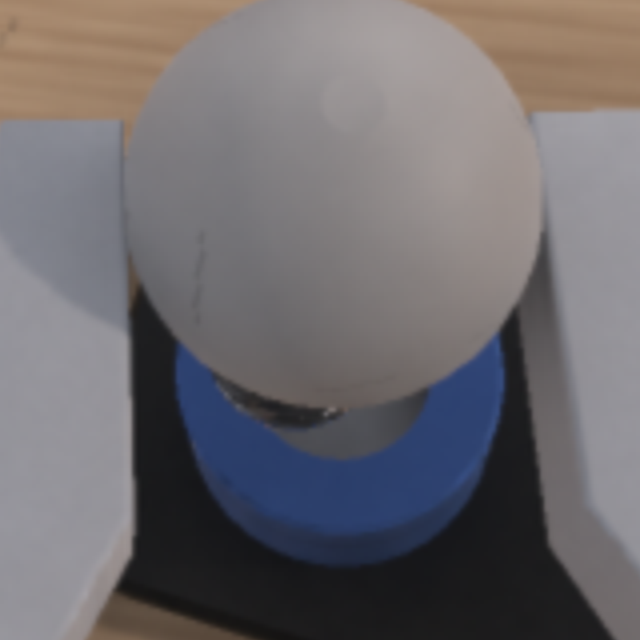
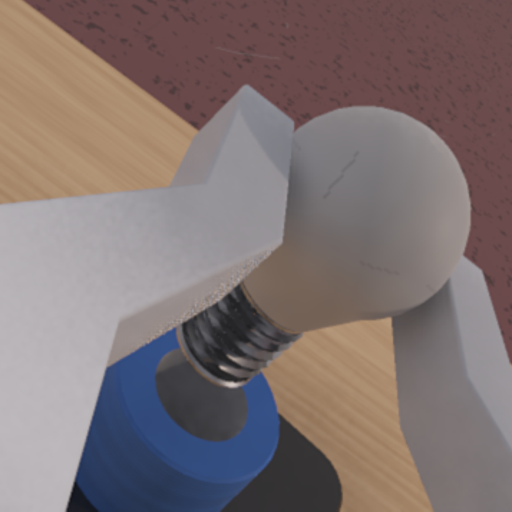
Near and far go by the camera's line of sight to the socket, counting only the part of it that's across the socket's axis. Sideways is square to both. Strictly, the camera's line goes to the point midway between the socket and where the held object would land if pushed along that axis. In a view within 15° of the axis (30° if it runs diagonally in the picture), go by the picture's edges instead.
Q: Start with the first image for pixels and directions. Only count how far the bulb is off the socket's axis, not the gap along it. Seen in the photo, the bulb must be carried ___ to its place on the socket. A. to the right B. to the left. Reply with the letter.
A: A

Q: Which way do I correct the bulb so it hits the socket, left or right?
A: right

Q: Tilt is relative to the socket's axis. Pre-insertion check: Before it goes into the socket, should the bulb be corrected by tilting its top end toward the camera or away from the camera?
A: Its top end should be tilted 2.8° toward the camera.

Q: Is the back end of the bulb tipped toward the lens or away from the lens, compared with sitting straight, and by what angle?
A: Away from the lens, 2.8°

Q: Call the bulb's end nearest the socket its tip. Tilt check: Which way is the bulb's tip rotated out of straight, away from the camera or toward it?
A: The tip is rotated 2.8° toward the camera.

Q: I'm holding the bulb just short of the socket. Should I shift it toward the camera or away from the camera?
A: I should shift it away from the camera.

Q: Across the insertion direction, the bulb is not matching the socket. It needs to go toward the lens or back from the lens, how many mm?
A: Back from the lens, 0.9 mm.

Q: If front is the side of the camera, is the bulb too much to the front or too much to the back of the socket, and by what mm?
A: Too much to the front, 0.9 mm.

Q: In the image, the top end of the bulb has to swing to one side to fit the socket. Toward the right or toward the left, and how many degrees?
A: Toward the left, 6.4°

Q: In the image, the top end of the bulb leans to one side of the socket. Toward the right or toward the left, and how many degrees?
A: Toward the right, 6.4°

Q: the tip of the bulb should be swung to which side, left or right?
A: right
